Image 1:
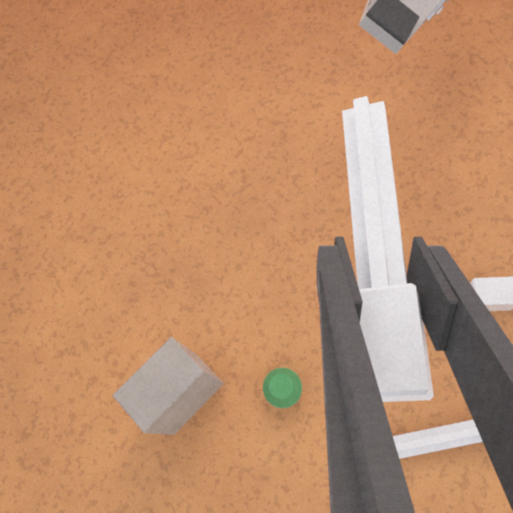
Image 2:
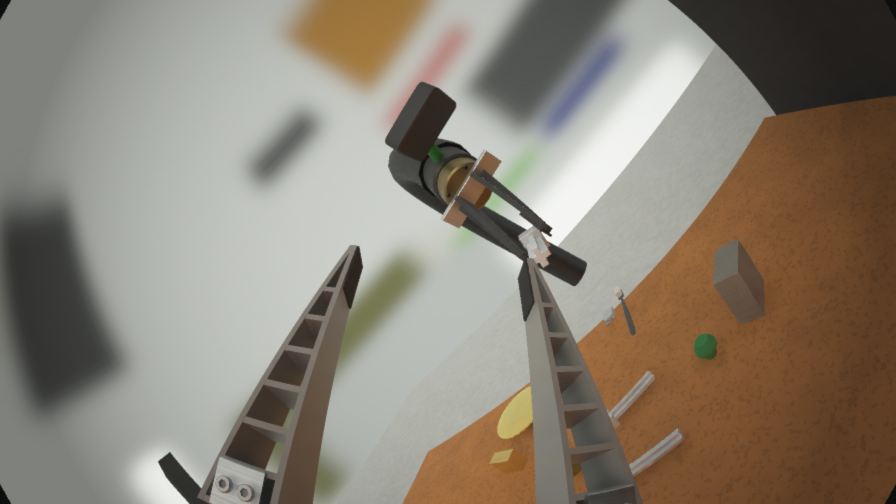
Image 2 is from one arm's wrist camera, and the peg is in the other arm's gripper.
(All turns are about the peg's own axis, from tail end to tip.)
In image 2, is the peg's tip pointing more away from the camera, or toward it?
Toward

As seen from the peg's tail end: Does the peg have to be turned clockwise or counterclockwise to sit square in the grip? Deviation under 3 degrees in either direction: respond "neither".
Clockwise
